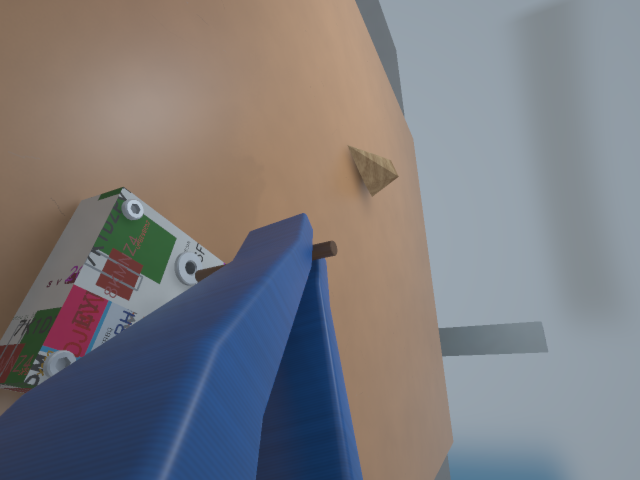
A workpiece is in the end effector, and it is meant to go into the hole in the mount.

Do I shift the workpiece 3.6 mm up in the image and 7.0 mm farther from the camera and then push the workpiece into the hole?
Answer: Not yet. Swing the workpiece's back end 2° down in the image, pivoting on its tip. Then make that move, and push it straight in.
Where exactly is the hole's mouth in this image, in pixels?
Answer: [191, 267]
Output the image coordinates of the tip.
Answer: [199, 276]
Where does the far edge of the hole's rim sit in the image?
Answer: [196, 267]
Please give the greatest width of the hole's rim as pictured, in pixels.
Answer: 13
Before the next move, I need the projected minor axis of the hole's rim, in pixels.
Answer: 10
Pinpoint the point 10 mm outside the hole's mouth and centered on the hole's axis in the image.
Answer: [212, 264]
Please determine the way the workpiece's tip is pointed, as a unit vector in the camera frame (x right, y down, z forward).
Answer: [-0.89, 0.20, 0.41]
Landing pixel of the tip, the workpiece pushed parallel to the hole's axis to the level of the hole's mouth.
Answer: [178, 280]
